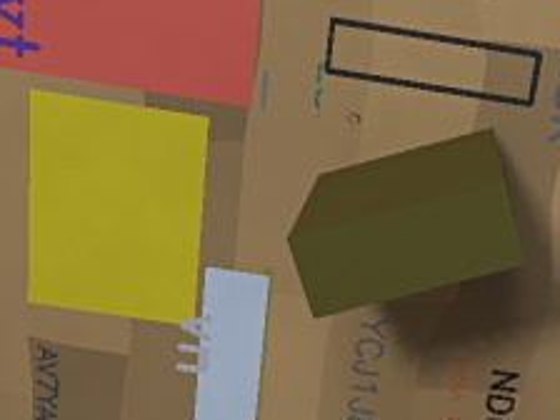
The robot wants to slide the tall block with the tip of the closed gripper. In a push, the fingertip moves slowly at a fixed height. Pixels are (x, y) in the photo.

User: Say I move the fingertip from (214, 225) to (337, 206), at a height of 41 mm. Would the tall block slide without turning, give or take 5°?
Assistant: No
